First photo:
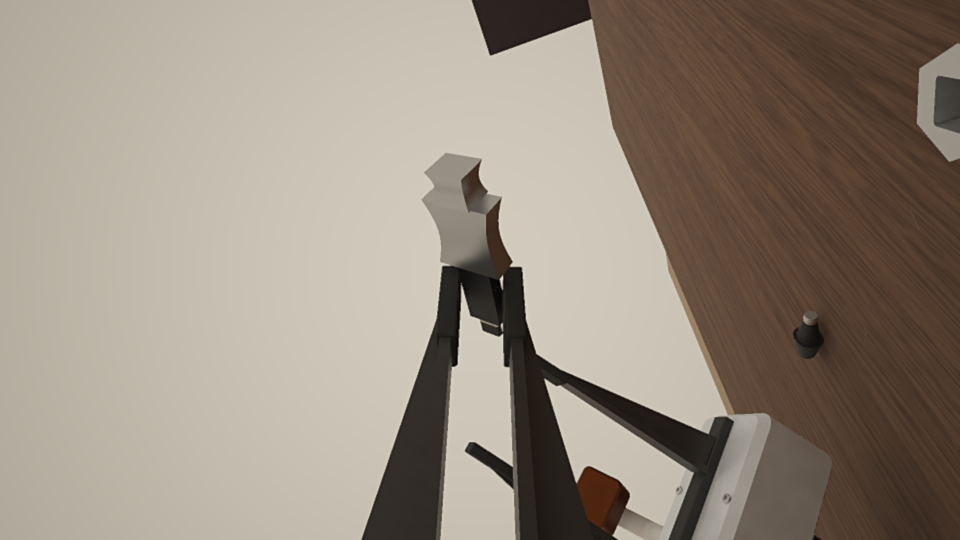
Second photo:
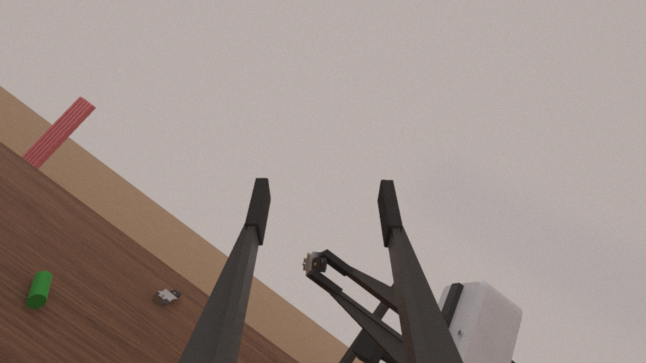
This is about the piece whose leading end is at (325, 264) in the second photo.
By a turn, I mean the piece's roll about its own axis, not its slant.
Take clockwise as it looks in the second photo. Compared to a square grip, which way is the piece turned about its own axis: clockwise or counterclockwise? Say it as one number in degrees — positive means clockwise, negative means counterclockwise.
-31
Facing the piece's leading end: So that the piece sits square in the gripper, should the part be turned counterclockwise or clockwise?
Clockwise
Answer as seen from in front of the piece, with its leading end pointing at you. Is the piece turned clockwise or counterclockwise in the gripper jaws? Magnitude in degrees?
31 degrees counterclockwise
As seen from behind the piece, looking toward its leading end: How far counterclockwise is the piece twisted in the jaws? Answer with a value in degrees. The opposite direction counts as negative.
-31
